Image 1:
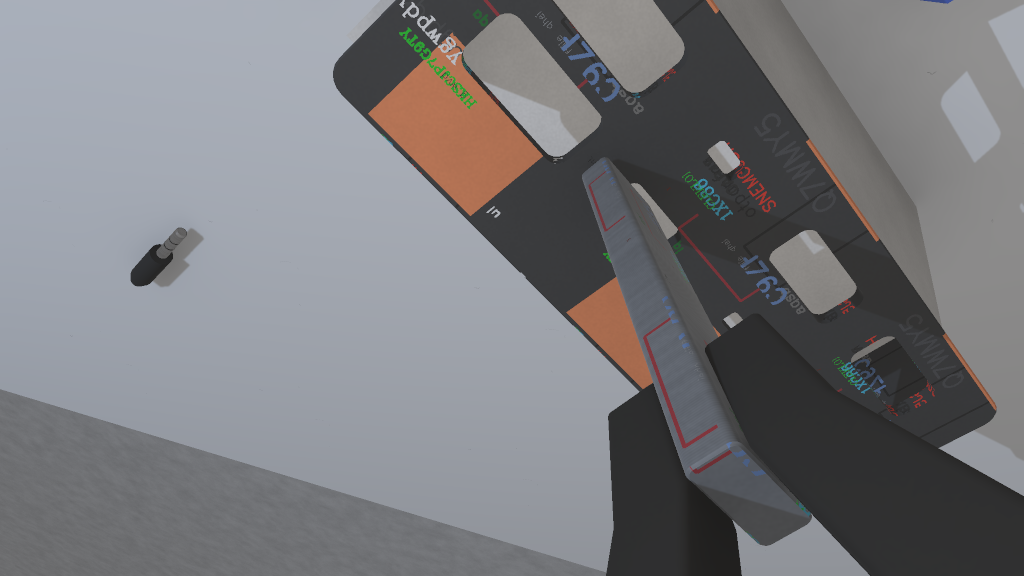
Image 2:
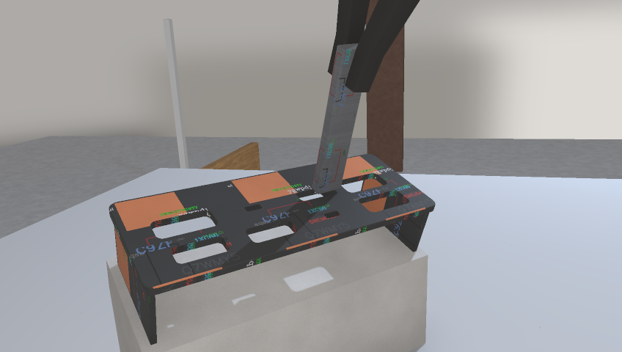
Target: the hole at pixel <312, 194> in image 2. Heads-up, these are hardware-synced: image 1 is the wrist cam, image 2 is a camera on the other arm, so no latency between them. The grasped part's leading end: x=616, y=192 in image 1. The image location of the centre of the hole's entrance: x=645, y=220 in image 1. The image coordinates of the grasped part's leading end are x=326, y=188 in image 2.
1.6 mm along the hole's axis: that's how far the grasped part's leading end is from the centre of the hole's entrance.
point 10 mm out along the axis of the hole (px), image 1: x=651, y=240
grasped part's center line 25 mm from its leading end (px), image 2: x=333, y=153
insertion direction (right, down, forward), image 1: [0.02, -0.51, 0.86]
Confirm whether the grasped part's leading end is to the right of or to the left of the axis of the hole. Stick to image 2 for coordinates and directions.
right
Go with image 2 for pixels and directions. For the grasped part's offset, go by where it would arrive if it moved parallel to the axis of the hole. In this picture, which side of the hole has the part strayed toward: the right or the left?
It has strayed toward the right.
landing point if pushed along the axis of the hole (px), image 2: x=326, y=190
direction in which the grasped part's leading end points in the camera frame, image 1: [-0.04, -0.50, 0.86]
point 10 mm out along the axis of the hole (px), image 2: x=314, y=179
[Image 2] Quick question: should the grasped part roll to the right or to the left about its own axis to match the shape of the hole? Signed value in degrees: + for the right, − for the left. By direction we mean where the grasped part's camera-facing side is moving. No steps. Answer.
0
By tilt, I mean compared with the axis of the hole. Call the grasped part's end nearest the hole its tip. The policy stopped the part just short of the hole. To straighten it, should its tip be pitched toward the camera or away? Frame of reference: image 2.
Its tip should be pitched toward the camera.
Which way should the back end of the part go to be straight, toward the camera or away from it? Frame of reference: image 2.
Away from the camera, by 4°.
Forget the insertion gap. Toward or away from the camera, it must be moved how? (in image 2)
Toward the camera
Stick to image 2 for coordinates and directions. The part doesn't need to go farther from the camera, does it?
No, it doesn't.
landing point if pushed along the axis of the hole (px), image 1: x=615, y=189
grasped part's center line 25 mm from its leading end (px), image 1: x=639, y=243
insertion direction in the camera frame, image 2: [-0.15, 0.84, 0.52]
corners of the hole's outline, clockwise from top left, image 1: x=604, y=203, x=635, y=179, x=685, y=237, x=653, y=259
